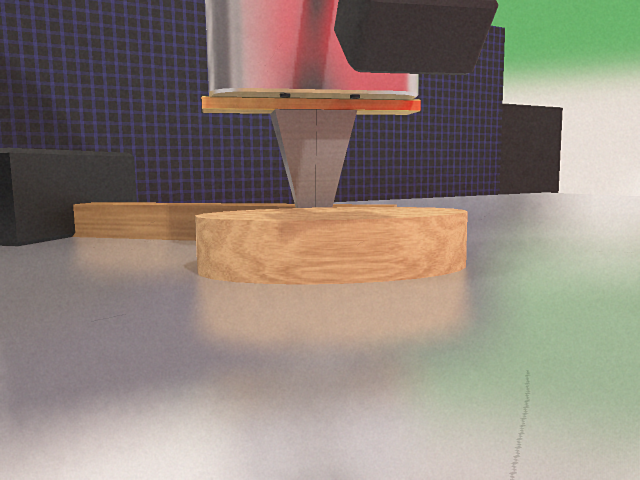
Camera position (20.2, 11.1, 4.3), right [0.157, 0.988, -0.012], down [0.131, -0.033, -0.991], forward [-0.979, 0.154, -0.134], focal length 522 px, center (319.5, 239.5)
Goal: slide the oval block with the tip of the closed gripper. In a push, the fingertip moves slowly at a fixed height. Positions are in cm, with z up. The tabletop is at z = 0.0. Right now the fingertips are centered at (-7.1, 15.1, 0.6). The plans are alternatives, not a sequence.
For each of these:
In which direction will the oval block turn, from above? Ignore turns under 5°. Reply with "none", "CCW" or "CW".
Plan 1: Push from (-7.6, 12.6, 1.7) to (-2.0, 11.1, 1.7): CCW
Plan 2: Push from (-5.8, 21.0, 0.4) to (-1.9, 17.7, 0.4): CW
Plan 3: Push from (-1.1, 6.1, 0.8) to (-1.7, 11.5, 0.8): none
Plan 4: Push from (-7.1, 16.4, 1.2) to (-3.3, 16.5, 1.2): CW
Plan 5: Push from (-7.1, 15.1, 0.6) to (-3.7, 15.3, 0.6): none
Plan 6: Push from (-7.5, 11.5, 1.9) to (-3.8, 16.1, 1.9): CW
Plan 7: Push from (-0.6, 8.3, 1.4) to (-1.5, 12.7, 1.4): none
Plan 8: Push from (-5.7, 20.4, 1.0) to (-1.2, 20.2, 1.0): CW
